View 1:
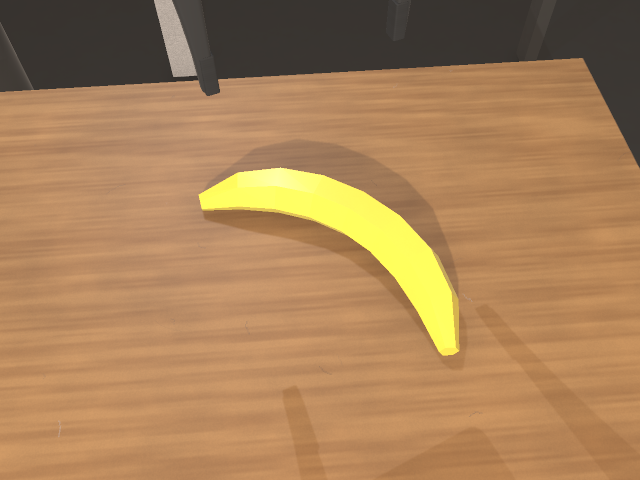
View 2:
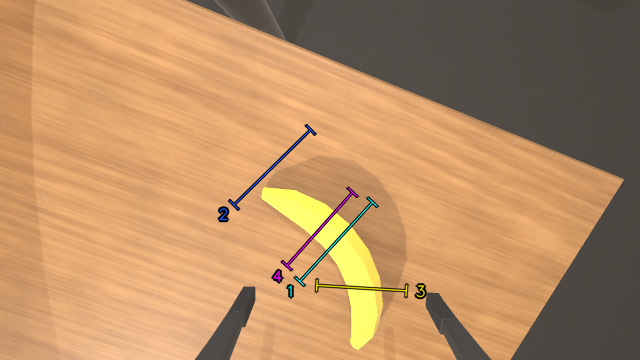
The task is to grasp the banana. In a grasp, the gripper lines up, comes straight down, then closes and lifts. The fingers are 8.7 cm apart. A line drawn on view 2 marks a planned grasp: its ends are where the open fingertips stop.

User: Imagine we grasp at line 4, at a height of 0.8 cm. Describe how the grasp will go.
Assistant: It's held firmly, and lifts cleanly.
